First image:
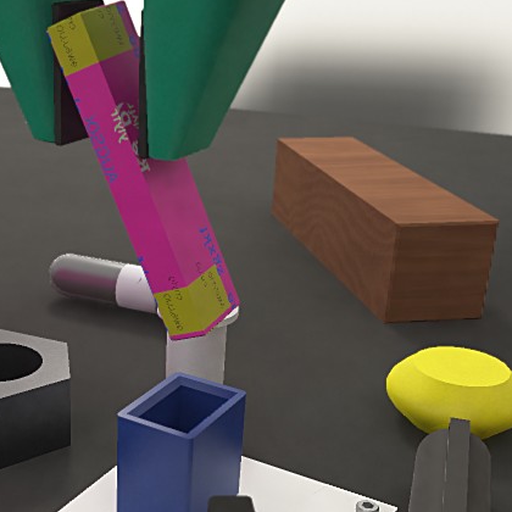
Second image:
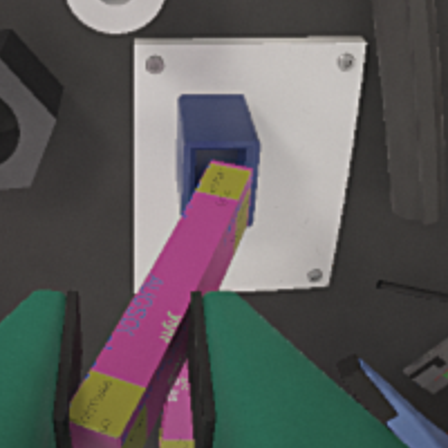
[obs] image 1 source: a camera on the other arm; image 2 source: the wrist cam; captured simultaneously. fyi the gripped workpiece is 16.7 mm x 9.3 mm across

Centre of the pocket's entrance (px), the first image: (183, 403)
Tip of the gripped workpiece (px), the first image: (206, 322)
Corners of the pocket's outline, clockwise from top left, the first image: (135, 413), (181, 379), (229, 393), (185, 429)
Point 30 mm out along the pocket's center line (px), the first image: (189, 276)
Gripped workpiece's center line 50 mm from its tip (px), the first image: (123, 109)
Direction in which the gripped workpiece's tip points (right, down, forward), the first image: [0.38, 0.90, 0.24]
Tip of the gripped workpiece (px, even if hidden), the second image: (230, 192)
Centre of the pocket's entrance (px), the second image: (220, 186)
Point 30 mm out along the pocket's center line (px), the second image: (234, 262)
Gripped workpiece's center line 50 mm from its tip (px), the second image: (144, 361)
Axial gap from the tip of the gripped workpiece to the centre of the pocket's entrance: 16.3 mm
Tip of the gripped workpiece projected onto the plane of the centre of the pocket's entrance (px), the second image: (222, 156)
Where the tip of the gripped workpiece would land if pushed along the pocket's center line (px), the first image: (203, 388)

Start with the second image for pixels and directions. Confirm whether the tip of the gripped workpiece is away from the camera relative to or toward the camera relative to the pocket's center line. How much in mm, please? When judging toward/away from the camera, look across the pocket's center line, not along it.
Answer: Toward, 8.7 mm

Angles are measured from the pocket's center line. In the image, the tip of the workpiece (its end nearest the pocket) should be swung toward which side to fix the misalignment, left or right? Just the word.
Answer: left

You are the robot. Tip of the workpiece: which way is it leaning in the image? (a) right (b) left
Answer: a

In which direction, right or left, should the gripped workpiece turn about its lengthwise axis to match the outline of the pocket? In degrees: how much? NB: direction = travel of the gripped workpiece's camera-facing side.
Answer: 0.0°

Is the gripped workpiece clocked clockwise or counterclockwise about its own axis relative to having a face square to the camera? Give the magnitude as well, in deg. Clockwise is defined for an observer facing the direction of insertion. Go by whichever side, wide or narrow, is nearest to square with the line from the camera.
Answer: Counterclockwise, 16.4°

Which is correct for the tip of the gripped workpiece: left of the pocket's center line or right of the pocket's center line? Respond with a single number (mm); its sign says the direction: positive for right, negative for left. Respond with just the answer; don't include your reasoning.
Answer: 2.1

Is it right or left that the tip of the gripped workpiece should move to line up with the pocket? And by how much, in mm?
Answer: Left, 2.1 mm
